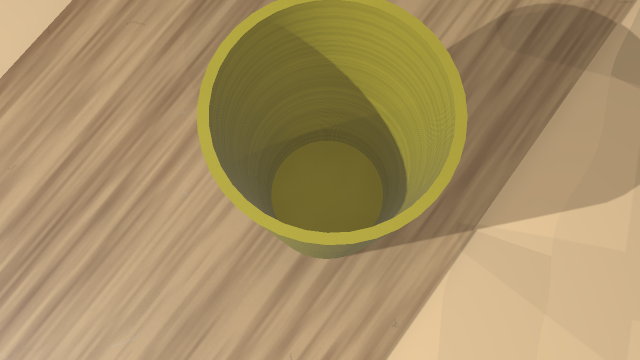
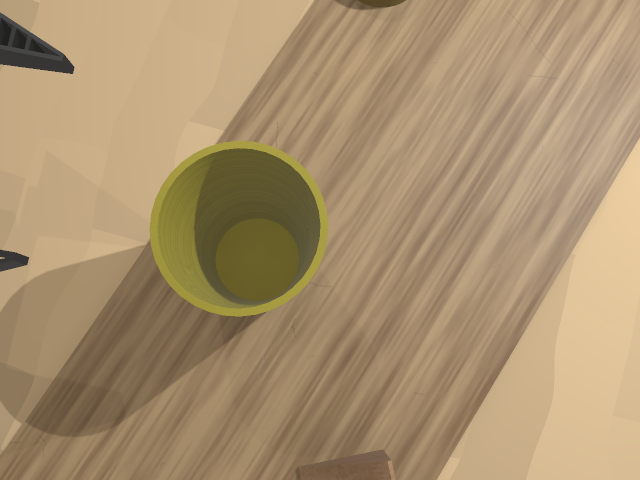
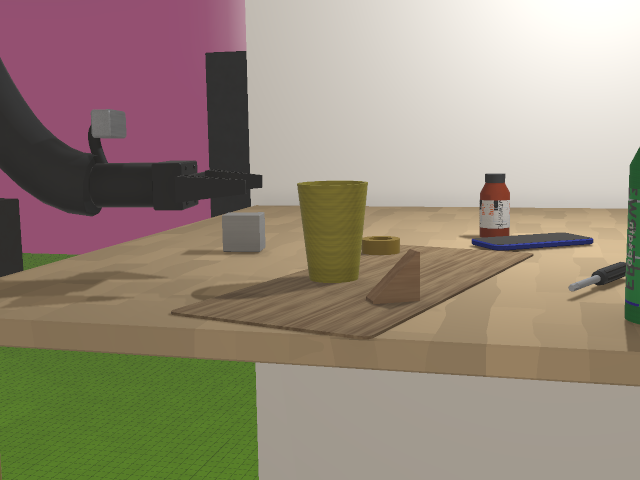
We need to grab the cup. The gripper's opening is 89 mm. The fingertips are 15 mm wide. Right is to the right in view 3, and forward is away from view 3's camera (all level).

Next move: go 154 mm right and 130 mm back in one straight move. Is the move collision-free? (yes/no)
no
